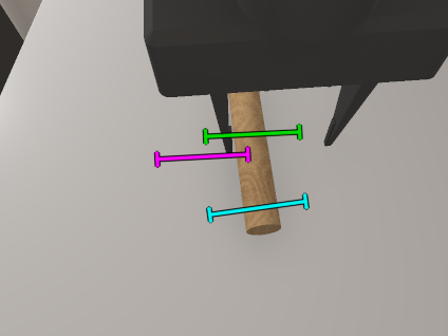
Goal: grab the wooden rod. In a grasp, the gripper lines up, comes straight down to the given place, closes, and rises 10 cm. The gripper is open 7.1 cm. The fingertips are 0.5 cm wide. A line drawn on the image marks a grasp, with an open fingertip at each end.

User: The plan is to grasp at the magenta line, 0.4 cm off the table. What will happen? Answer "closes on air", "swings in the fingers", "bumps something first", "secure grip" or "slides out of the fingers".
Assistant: bumps something first
